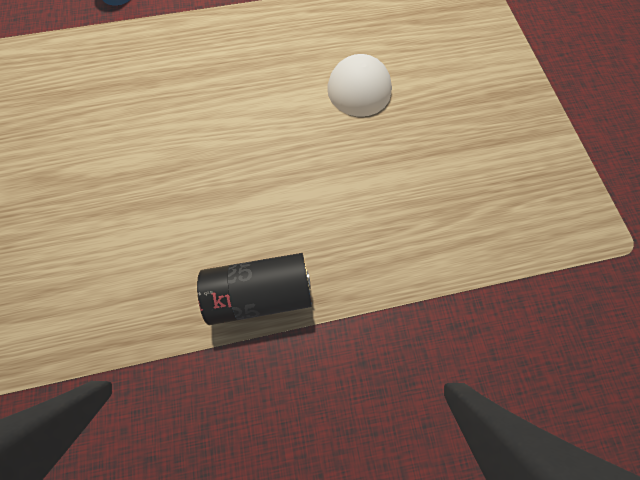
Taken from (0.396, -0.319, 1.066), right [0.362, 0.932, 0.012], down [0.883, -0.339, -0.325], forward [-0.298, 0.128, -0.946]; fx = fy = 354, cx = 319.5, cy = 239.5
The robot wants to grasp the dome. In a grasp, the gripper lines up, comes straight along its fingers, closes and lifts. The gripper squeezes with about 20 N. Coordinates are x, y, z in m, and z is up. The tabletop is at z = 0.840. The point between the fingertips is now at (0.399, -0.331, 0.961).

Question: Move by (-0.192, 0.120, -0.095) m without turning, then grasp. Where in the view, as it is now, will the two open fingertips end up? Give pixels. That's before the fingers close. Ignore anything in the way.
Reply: (299, 50) and (422, 52)

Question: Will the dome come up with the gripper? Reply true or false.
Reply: false

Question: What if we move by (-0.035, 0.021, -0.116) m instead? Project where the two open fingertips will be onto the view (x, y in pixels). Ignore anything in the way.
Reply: (237, 304) and (384, 305)

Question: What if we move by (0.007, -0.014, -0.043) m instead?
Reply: (139, 413) and (380, 414)

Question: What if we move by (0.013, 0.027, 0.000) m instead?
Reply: (219, 396) and (552, 398)
